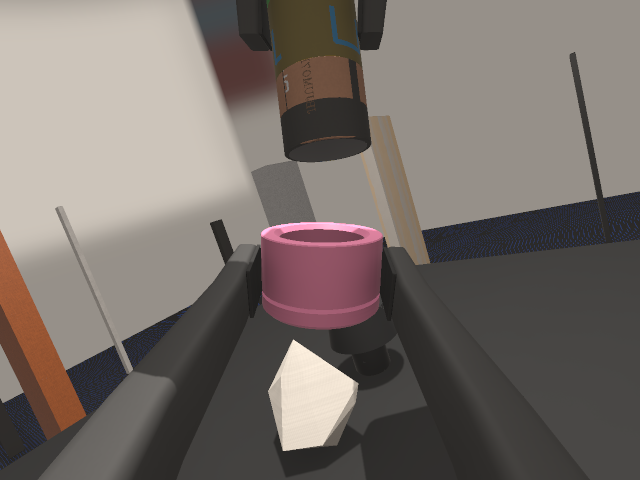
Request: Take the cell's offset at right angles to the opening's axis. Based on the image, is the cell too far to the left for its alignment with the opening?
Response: No
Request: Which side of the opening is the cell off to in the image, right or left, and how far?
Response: Right, 1.7 mm
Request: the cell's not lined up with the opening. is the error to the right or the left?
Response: to the right
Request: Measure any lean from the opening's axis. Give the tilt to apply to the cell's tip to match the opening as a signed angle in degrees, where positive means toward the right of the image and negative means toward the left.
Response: -8°
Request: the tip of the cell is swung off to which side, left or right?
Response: right
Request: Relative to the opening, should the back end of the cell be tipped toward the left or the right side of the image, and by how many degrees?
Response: Toward the right side, 8 degrees
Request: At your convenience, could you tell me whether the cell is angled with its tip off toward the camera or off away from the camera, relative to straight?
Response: Toward
